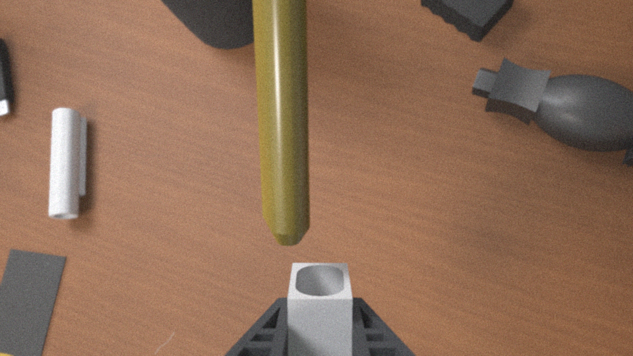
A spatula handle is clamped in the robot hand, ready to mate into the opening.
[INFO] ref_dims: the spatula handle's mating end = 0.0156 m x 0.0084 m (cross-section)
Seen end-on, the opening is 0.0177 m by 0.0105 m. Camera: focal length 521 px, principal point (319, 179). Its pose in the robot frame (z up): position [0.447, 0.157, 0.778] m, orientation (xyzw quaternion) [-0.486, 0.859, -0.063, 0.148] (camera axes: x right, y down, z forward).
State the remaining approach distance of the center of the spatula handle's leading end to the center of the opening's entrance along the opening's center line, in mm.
9 mm
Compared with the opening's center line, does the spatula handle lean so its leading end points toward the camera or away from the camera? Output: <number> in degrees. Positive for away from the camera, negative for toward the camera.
7
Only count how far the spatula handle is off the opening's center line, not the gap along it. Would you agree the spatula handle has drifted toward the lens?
No
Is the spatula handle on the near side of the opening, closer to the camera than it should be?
No
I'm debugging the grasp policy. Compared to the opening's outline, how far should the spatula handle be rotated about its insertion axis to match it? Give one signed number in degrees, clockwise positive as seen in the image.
18°
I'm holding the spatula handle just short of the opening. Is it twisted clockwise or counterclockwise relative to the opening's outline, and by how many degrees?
Counterclockwise, 18 degrees.
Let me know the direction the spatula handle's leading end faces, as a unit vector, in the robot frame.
[-0.68, 0.50, -0.54]
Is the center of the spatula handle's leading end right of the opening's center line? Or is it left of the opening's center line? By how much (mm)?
Left, 7 mm
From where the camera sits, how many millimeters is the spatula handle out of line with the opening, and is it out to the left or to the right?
7 mm, to the left
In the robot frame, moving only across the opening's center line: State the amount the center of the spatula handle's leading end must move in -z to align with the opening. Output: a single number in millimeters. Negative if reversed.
0
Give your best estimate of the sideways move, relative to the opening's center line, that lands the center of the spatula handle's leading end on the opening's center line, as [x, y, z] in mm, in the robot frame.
[-4.1, -6.2, -0.3]
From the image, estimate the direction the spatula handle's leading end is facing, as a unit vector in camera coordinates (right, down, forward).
[0.01, 0.95, 0.32]
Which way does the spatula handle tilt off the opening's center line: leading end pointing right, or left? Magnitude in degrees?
Right, 1°
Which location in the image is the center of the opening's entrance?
(319, 279)
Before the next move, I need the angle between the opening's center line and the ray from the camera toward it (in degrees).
68°
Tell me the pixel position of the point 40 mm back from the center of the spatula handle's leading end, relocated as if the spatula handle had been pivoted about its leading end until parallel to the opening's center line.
(283, 47)
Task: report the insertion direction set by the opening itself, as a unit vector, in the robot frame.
[-0.74, 0.52, -0.43]
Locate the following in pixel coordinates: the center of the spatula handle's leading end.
(286, 236)
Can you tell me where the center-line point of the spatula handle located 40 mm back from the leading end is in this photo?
(280, 47)
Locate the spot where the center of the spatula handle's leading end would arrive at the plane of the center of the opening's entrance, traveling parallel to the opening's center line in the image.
(286, 277)
